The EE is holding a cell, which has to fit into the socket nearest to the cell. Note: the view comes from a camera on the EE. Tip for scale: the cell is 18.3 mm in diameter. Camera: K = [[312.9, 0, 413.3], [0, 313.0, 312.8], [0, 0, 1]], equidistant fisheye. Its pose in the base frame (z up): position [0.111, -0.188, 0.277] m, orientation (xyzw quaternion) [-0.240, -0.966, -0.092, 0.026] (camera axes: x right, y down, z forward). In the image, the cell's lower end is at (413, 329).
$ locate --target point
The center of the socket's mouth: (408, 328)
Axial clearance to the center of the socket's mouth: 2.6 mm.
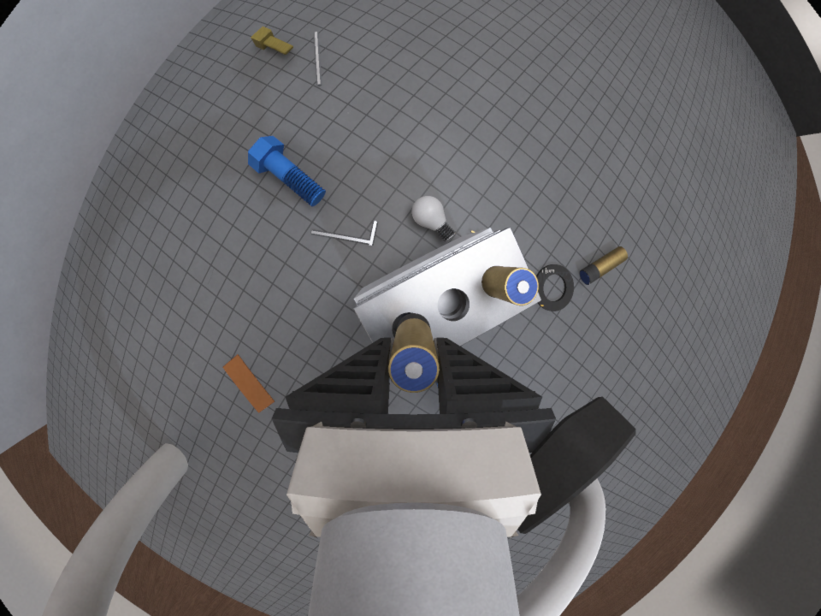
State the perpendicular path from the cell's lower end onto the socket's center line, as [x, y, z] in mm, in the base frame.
[2.5, -1.0, 0.0]

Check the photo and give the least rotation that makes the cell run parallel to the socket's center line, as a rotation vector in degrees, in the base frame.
[-2, -5, 0]

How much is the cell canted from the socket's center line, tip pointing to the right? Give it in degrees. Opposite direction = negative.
5

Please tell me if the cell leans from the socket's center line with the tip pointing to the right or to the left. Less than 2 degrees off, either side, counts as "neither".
Right

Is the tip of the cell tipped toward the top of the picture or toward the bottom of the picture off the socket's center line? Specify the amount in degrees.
0 degrees

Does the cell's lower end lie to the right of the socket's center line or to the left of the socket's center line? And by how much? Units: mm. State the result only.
Right, 3 mm

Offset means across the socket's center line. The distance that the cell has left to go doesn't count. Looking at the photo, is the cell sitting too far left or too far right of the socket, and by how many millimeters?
Too far right, 3 mm
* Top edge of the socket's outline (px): (408, 312)
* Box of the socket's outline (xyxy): [392, 312, 425, 344]
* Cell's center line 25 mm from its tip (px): (413, 340)
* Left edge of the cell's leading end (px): (397, 329)
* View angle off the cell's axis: 13 degrees
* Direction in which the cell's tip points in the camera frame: [0.00, -0.17, 0.99]
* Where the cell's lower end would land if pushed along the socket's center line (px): (413, 328)
